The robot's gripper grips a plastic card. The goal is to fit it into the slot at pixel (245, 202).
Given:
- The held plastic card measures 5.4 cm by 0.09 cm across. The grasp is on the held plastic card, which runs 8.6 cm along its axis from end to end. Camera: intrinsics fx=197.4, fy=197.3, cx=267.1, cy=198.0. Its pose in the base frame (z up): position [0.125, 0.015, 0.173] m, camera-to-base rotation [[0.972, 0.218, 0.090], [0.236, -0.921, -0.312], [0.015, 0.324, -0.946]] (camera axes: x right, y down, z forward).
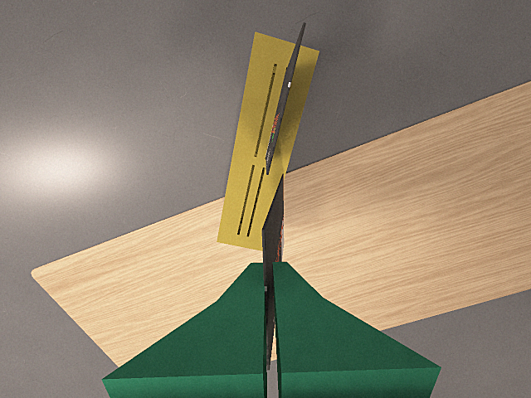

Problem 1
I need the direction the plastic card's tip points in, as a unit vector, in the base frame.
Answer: [0.15, 0.01, -0.99]
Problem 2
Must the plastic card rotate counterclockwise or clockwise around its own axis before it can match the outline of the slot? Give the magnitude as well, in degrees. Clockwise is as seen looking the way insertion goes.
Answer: Clockwise, 15°
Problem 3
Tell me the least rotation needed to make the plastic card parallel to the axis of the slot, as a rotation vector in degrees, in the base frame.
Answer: [-1, 9, 0]
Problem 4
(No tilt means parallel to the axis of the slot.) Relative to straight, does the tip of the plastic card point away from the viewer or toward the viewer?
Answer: away
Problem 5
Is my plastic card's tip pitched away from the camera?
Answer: Yes.
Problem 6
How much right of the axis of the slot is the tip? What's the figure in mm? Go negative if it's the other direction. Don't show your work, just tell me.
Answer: 27.3
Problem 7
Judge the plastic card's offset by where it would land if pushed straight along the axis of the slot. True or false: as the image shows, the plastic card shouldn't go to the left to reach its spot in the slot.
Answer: False
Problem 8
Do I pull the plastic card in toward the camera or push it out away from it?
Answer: Pull it in toward the camera, 5.9 mm.
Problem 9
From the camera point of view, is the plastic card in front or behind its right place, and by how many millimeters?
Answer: Behind, 5.9 mm
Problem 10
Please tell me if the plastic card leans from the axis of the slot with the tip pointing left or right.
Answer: Right
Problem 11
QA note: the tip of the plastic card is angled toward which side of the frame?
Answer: Right
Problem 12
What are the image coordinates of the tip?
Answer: (283, 210)
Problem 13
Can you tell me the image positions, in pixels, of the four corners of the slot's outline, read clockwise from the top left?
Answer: (252, 165), (254, 166), (239, 234), (237, 233)
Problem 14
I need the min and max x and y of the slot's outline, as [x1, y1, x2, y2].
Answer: [237, 165, 254, 234]
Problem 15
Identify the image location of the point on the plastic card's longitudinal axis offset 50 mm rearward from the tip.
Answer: (276, 247)
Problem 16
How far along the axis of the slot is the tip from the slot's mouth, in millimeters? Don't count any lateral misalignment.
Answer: 2.6 mm
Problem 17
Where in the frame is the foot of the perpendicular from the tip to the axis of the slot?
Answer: (245, 203)
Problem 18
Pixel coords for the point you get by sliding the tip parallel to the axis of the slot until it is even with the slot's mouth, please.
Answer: (282, 209)
